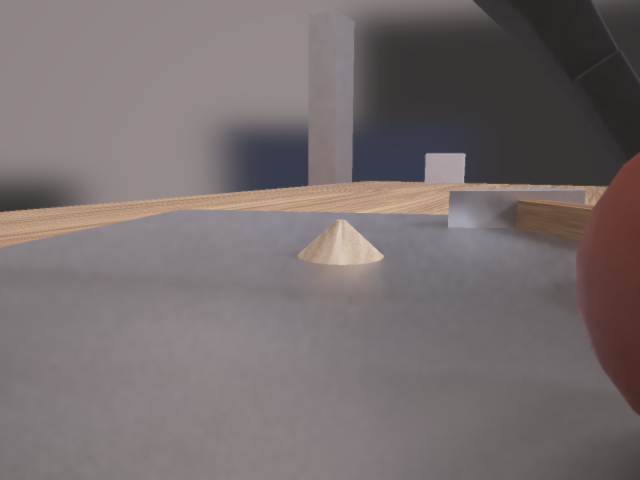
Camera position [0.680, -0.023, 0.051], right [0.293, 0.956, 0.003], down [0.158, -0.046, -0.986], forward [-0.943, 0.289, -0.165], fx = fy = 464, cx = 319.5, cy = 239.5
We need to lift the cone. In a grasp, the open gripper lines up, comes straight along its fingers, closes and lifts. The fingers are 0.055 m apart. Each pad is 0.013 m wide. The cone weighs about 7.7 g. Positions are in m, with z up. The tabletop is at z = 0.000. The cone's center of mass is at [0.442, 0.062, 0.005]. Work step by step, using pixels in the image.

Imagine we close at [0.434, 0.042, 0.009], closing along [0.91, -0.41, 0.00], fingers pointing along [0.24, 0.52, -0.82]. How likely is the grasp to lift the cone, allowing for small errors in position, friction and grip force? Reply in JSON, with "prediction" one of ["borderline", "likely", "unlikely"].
Open fingertips: [293, 248] and [309, 232]
Their height above the table: 0.009 m
Way in: clear.
Between the pads: nothing. They close 0.004 m short of it.
Answer: {"prediction": "unlikely"}
